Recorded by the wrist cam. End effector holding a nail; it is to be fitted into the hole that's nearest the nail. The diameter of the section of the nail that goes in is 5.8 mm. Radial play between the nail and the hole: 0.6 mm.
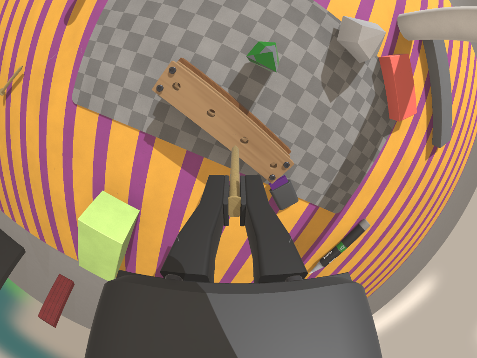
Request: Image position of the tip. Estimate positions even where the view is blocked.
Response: (235, 145)

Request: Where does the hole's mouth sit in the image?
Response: (244, 140)

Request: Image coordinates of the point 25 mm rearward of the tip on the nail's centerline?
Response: (235, 159)

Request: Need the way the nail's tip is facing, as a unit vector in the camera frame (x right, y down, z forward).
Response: [-0.01, -0.52, 0.85]

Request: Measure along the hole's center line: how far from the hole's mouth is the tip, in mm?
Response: 1.9 mm

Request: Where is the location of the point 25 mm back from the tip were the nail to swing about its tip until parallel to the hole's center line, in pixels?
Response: (235, 159)

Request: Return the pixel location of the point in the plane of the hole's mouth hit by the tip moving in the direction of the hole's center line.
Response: (235, 144)

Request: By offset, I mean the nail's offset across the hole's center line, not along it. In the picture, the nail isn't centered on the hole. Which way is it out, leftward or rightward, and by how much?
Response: Leftward, 7.6 mm

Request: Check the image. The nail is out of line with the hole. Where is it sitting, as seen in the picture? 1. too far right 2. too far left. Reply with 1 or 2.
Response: 2

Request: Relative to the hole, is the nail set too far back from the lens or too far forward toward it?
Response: Too far back from the lens, 3.4 mm.

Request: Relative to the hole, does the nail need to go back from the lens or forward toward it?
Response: Forward toward the lens, 3.4 mm.

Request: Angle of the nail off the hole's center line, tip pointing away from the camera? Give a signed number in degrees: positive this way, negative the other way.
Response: 0

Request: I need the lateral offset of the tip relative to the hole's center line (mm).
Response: 8.4
